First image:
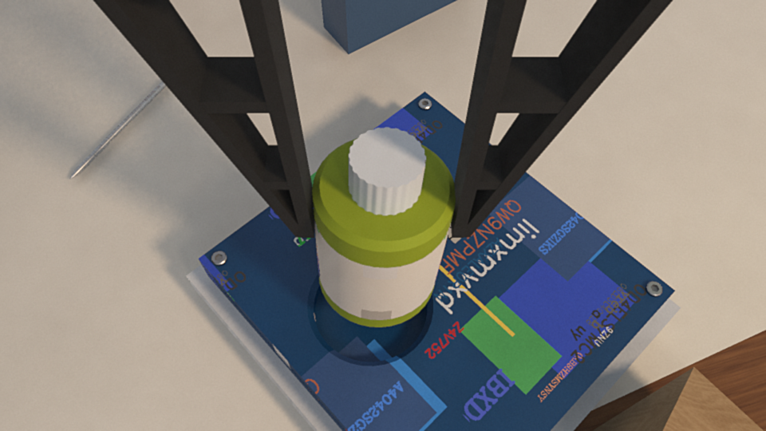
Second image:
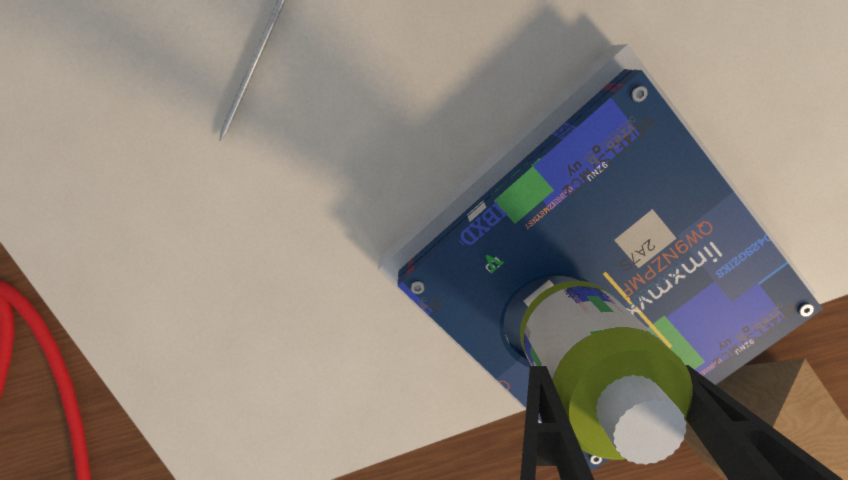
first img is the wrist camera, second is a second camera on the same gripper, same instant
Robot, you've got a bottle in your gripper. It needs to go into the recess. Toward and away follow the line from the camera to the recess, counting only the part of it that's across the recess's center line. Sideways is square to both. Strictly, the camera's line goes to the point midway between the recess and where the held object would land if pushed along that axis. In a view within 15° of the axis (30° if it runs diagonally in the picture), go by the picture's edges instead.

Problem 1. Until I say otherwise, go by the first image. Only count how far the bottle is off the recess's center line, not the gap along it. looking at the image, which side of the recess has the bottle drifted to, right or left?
right
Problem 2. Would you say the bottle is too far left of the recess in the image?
No
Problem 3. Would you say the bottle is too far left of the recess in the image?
No
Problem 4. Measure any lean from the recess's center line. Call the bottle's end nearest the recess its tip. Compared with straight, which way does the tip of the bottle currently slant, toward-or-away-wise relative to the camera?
Toward the camera
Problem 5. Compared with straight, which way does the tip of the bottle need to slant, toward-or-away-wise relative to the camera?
Away from the camera
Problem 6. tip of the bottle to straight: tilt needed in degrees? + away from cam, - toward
+3°
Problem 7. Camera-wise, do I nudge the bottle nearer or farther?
nearer
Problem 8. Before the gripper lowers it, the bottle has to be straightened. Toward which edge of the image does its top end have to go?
Left
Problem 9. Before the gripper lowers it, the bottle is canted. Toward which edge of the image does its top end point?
Right
